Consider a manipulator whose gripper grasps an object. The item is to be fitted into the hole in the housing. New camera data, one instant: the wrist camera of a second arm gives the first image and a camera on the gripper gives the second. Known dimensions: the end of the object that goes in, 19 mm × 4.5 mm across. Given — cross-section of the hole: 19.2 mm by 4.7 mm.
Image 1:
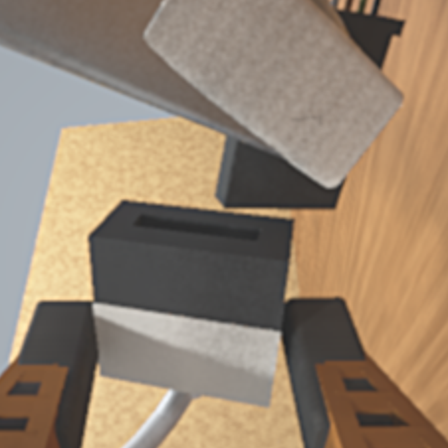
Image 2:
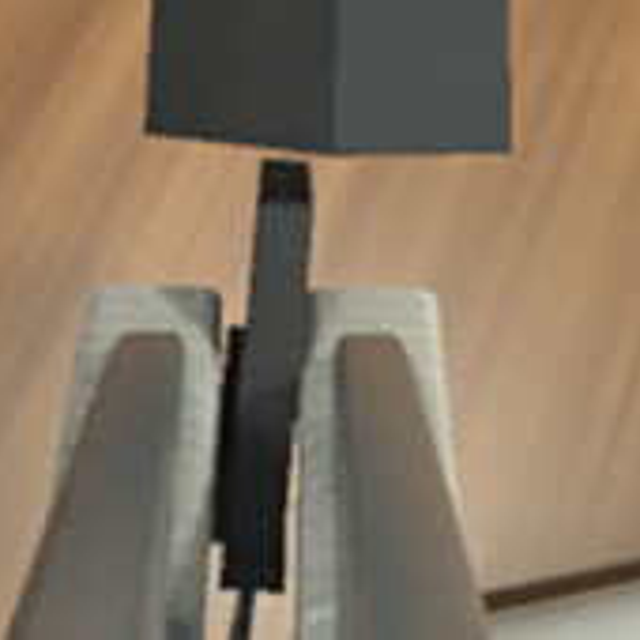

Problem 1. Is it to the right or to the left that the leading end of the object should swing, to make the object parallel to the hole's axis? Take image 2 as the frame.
Left

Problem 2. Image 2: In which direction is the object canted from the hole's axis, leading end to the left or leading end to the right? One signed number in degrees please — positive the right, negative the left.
3.5

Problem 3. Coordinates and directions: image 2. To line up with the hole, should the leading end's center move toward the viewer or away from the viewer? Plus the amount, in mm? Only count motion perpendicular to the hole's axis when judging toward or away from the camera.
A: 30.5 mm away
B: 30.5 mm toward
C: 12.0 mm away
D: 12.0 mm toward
D

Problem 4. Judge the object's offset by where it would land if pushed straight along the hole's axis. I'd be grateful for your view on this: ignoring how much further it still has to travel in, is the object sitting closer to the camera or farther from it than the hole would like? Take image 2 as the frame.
farther

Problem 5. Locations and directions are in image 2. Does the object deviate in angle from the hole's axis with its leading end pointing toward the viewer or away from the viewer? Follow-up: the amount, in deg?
Toward, 6.3 degrees

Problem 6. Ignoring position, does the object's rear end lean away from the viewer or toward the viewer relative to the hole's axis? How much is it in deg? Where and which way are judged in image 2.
Away, 6.3 degrees

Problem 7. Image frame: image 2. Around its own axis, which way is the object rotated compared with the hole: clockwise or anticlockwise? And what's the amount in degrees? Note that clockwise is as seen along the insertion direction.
Anticlockwise, 29.6 degrees

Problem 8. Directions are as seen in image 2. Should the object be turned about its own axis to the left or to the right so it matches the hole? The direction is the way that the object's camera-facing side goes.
Right

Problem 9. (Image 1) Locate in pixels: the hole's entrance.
(196, 226)

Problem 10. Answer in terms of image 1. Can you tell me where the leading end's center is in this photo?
(275, 204)

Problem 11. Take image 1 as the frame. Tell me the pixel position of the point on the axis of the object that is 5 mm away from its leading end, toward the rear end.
(283, 173)

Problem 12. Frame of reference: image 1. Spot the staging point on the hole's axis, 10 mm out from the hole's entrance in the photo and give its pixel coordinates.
(198, 163)

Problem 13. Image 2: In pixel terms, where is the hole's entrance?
(314, 143)

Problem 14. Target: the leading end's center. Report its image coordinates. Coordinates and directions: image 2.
(286, 178)

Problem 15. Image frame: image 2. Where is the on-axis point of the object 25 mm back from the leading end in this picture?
(256, 505)

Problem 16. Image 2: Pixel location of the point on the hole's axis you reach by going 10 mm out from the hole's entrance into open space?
(310, 286)

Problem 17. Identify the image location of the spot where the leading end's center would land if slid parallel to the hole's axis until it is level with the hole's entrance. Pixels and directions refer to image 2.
(287, 135)

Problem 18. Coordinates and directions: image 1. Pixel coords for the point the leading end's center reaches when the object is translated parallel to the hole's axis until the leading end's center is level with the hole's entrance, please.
(273, 224)

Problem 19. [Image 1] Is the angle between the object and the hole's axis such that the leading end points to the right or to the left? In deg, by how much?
Left, 7.2 degrees

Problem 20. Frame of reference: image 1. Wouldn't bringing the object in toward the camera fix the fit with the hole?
Yes

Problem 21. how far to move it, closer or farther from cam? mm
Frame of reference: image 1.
closer, 2.9 mm
